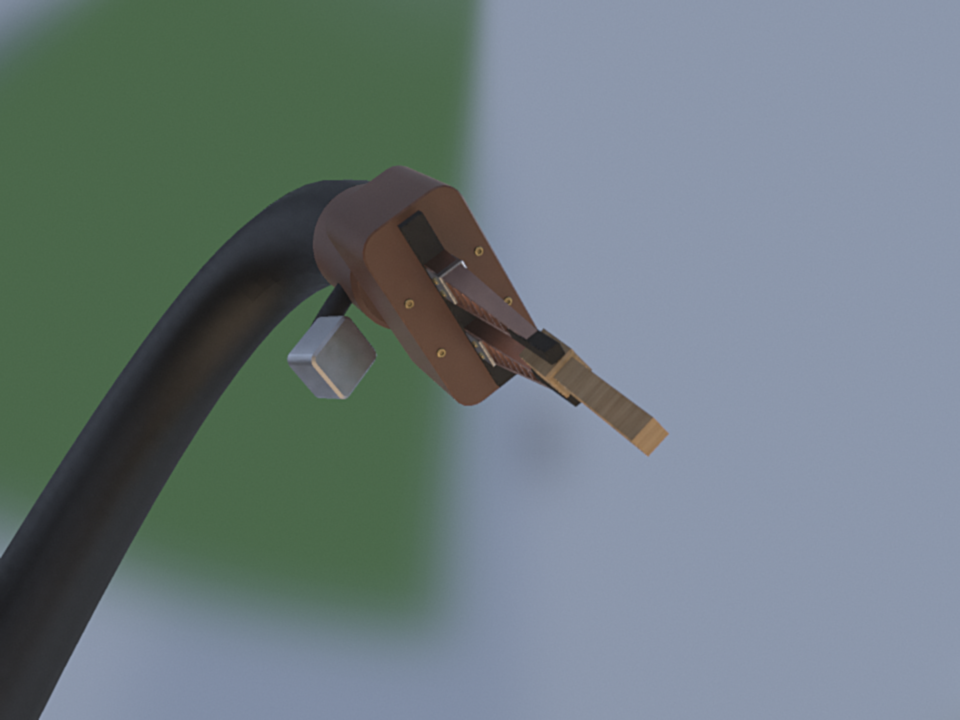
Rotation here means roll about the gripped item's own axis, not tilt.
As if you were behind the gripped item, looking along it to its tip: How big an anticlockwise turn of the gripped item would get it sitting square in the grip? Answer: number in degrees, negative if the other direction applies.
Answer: 13
